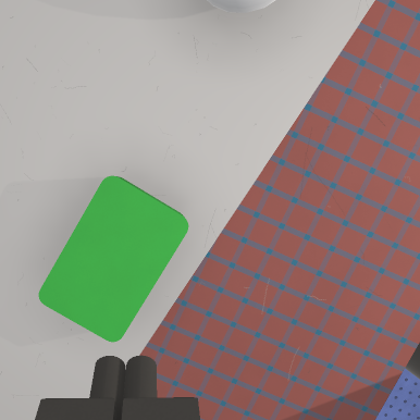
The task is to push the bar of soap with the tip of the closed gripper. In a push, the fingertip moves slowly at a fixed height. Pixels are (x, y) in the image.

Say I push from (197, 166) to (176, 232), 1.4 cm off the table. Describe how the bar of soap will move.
It slides, and turns clockwise by about 20° (seen from above).
